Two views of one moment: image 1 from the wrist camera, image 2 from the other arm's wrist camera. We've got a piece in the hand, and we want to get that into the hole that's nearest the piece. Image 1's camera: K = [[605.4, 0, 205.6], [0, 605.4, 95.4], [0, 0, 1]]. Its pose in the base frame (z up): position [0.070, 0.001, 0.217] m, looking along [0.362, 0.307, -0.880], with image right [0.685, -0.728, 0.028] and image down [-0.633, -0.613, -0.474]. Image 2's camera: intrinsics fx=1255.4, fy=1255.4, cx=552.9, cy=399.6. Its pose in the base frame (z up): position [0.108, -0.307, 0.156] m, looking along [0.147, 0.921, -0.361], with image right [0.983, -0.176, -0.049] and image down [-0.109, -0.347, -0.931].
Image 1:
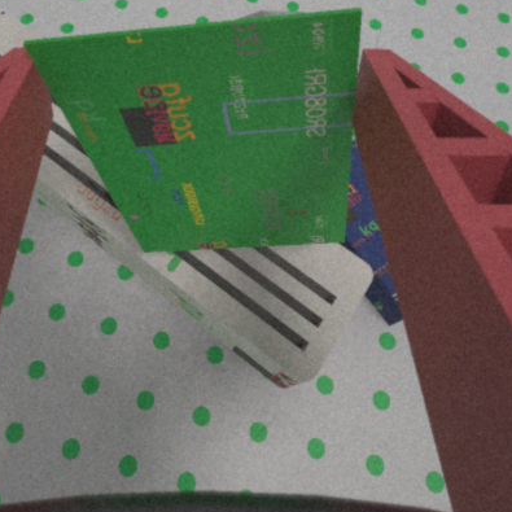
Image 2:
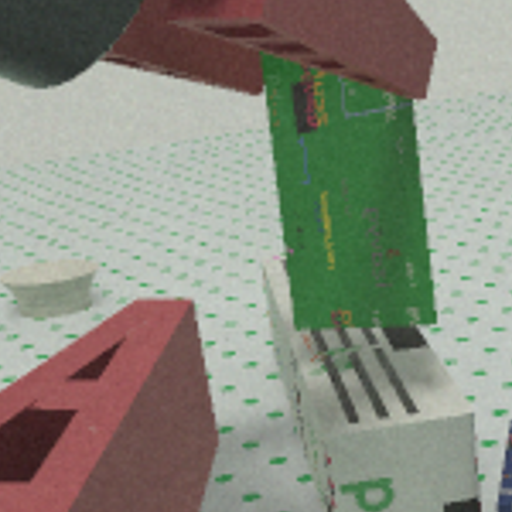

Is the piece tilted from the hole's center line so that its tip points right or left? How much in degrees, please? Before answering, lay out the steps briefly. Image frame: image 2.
Tip at [362, 327]
50 mm back along its center line: [340, 138]
If it were straight, that would be at [342, 140]
The difference has a component of 1.6 px left
At about 3.91 px/mm, that's 1.6 / 3.91 = 0.4 mm
Its top leans asin(0.4 / 50) = 0° that way
Final answer: 0°

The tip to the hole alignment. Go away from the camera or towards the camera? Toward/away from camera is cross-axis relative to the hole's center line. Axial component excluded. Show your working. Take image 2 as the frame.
Image 2: tip at [362, 327], hole at [366, 382]
Image 1: tip at [242, 246], hole at [238, 263]
Let g be the gap along the axis, d the offset away from image 2's camera, and s the offset to the right in image 2
s ≈ 0.5 mm
In image 2 it looks 14.9 mm out along the axis: 0.94 g + 0.34 d = 14.9
In image 1 it looks -0.5 mm across the axis (right is positive): -0.91 d + 0.41 s = -0.5
Solving: g = 15.6 mm, d = 0.8 mm
Final answer: towards

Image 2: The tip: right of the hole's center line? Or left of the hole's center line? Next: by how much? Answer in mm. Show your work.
Tip at [362, 327], hole at [366, 382]
Gap along the axis ≈ 15.5 mm
Pushed straight in, it lands at [368, 381]
Its miss has a component of 1.9 px right
Scale that way ≈ 3.7 px/mm
Offset = 1.9 / 3.7 = 0.5 mm
Final answer: right, 0.5 mm

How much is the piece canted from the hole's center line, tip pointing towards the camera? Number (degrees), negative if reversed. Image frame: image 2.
+14

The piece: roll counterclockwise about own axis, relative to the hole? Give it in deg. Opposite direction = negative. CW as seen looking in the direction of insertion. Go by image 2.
+36

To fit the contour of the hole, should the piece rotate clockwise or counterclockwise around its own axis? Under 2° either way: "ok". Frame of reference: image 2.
clockwise

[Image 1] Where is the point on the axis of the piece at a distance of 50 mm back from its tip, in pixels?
[217, 147]

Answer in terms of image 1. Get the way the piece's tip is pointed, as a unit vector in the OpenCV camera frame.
[0.15, 0.60, 0.79]

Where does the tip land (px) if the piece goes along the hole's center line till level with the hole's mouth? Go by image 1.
[237, 260]
